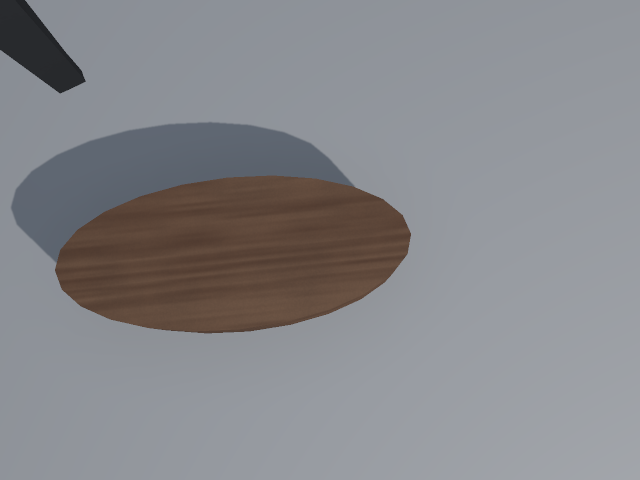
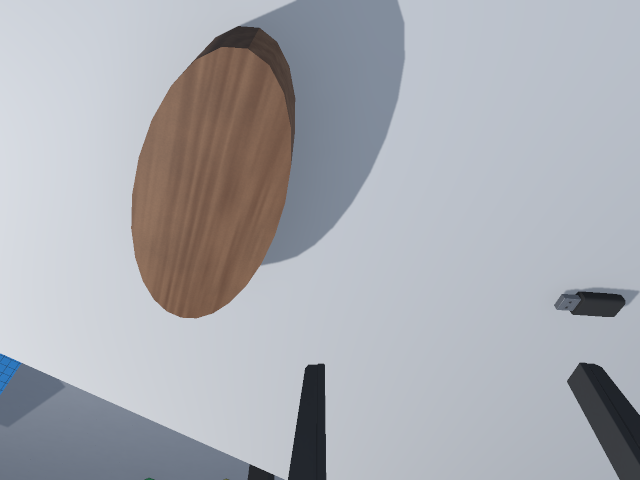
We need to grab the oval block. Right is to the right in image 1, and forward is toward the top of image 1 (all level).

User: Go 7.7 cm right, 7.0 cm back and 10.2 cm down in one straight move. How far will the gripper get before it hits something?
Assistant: About 13.7 cm
